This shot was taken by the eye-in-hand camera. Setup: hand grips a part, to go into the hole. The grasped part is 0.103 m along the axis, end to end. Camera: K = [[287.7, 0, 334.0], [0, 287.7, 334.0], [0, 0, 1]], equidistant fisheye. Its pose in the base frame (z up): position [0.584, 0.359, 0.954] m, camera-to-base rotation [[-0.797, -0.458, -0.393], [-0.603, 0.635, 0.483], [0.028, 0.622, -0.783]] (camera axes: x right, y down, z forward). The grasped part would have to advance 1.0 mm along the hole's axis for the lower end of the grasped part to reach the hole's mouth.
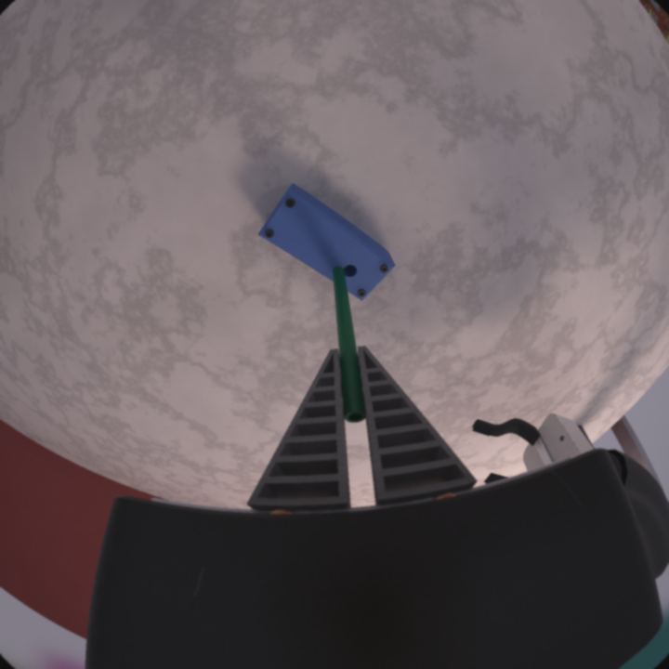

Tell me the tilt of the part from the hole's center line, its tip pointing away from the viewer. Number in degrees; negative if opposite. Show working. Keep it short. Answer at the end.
Tip at (338, 271)
50 mm back along its center line: (344, 320)
If it were straight, that would be at (342, 319)
The difference has a component of 1.2 px away from the viewer
At about 1.77 px/mm, that's 1.2 / 1.77 = 0.7 mm
Its back end leans asin(0.7 / 50) = 1° that way, so its tip points toward the viewer
Answer: -1

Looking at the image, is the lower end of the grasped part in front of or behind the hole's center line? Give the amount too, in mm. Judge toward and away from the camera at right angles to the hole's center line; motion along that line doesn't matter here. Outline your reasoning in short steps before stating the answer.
Tip at (338, 271), hole at (350, 271)
Gap along the axis ≈ 1.0 mm
Pushed straight in, it lands at (338, 270)
Its miss has a component of 1.6 px toward the viewer
Scale that way ≈ 1.47 px/mm
Offset = 1.6 / 1.47 = 1.1 mm
Answer: In front, 1.1 mm

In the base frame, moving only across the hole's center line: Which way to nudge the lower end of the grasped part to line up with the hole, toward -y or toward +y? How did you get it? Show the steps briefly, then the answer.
Move to the right ≈ 7.1 mm, along [-0.71, -0.71, 0.00]
Move away from the viewer ≈ 1.1 mm, along [-0.71, 0.71, 0.00]
y: 7.1 × -0.71 + 1.1 × 0.71 = -4.3 mm
Answer: -y

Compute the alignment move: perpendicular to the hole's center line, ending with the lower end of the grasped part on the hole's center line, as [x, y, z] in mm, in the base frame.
[-5.8, -4.3, 0.0]

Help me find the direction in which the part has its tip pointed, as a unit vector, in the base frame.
[0.02, 0.00, -1.00]

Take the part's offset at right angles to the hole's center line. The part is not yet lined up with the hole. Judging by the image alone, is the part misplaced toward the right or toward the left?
Toward the left

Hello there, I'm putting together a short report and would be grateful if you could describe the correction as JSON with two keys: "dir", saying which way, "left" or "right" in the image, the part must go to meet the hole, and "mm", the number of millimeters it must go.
{"dir": "right", "mm": 7.1}

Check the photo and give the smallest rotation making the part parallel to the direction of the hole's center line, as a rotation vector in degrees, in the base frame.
[0, 1, 0]
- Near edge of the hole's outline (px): (349, 264)
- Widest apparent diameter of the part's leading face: 12 px
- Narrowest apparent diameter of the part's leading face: 11 px
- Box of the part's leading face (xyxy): [332, 266, 344, 277]
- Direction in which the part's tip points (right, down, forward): [-0.04, -0.63, 0.78]
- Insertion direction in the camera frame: [-0.03, -0.62, 0.78]
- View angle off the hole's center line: 26°
